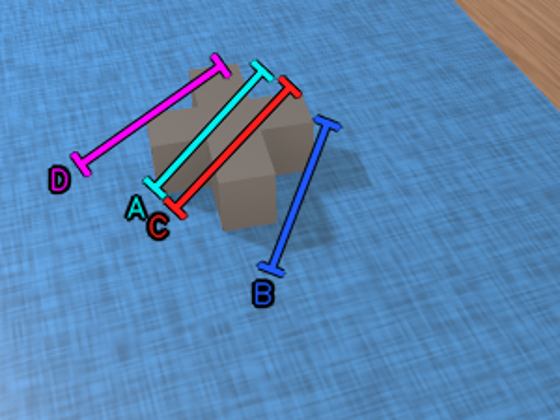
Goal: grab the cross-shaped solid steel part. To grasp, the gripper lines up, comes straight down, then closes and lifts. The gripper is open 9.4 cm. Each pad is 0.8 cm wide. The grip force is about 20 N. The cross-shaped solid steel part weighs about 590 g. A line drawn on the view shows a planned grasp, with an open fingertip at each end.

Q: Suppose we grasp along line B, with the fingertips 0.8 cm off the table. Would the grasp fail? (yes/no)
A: yes
